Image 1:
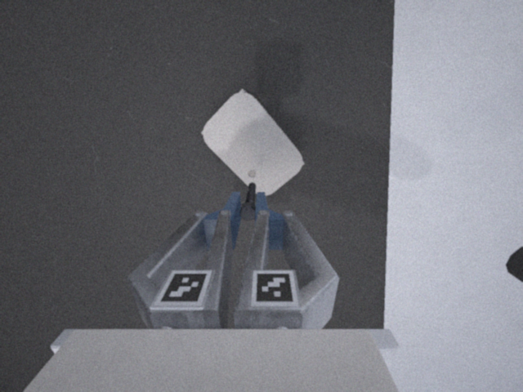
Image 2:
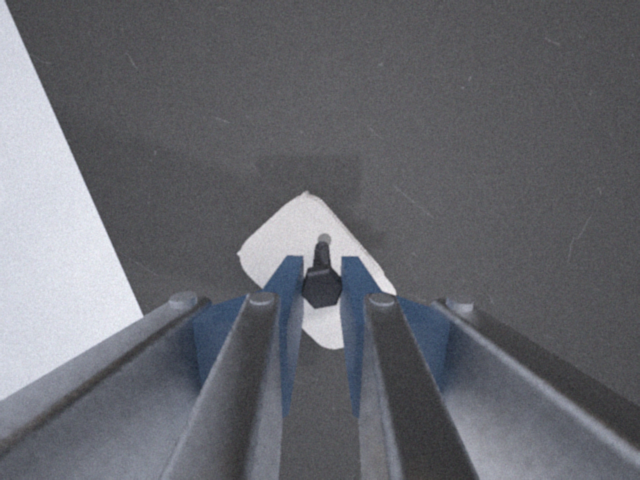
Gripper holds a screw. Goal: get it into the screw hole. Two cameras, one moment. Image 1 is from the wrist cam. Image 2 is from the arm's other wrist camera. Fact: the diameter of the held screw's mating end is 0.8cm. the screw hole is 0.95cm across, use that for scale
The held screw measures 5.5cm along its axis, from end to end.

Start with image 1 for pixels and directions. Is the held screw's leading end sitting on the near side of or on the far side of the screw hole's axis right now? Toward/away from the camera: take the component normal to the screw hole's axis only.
far side

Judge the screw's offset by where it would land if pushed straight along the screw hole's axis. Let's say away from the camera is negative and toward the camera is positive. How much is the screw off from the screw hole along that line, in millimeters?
-2.7 mm
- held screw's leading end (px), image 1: (252, 185)
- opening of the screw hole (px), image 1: (252, 173)
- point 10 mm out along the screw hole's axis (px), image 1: (251, 176)
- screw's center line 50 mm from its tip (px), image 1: (248, 210)
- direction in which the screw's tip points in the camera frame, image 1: [0.00, -0.44, 0.90]
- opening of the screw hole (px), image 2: (324, 240)
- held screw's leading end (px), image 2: (322, 248)
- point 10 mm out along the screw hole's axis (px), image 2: (324, 244)
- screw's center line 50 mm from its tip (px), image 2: (321, 284)
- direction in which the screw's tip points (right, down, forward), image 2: [0.00, -0.23, 0.97]

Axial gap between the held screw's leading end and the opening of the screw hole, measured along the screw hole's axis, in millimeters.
Hard to tell at this size: probably 14 to 38 mm. A closer look would settle it.
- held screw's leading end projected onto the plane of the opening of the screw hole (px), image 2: (322, 235)
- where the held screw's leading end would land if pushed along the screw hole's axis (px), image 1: (253, 176)

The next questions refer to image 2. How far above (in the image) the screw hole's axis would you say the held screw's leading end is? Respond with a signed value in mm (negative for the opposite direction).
+3.0

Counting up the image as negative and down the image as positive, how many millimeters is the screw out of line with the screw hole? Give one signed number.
-3.0 mm
